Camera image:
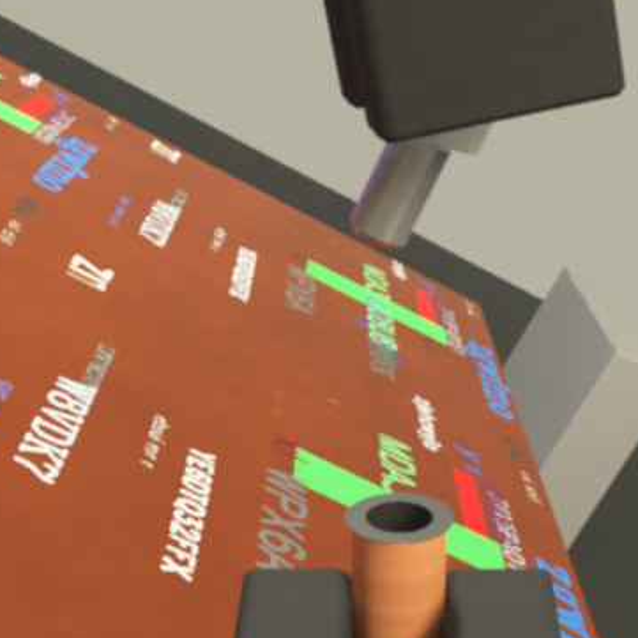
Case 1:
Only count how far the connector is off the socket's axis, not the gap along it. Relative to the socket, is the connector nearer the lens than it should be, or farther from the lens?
Farther

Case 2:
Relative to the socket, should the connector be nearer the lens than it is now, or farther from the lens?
Nearer

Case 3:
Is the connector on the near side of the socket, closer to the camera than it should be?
No

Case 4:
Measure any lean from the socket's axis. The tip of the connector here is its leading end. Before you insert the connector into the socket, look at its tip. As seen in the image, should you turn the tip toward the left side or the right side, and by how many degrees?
The right side, 25 degrees

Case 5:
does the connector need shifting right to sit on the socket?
yes

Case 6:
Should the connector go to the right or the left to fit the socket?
It should go to the right.
